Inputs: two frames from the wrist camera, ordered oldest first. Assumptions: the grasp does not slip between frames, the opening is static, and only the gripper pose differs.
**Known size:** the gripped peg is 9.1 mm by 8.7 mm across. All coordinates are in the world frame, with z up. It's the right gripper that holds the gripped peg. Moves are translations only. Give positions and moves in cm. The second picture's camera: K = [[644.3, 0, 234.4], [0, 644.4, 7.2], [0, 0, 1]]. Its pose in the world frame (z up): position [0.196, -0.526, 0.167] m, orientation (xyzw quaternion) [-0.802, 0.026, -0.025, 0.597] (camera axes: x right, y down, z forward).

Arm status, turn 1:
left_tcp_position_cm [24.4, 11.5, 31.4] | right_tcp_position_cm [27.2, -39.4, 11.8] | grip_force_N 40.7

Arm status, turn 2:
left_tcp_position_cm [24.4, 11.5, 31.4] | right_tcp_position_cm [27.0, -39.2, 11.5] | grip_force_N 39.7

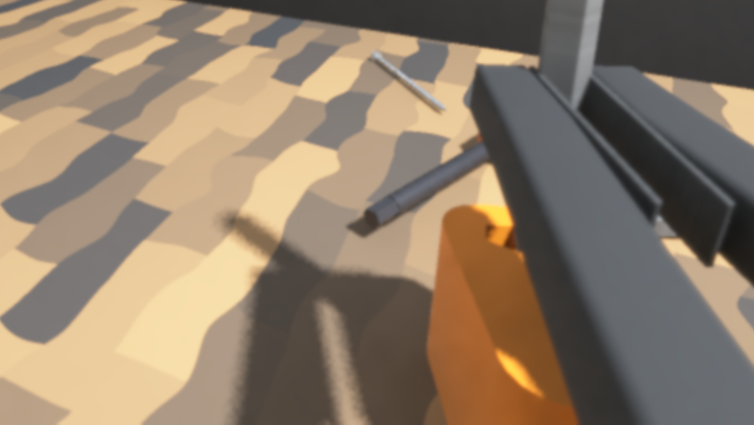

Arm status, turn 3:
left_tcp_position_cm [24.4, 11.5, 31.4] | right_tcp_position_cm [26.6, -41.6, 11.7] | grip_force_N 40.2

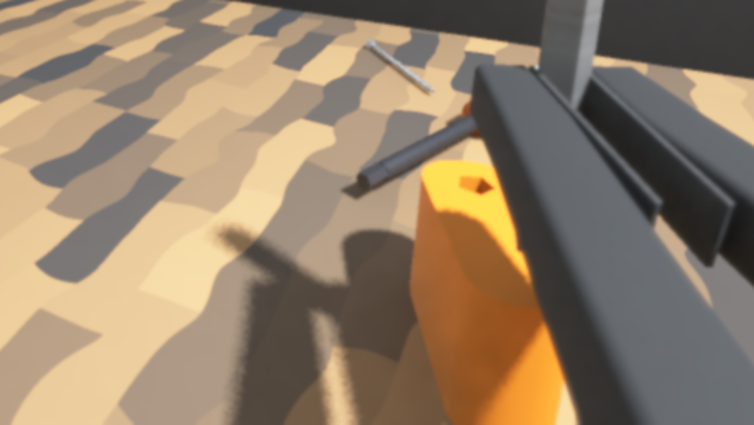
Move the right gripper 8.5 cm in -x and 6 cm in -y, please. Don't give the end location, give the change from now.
[-8.5, -6.0, 0.0]
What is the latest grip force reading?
40.2 N
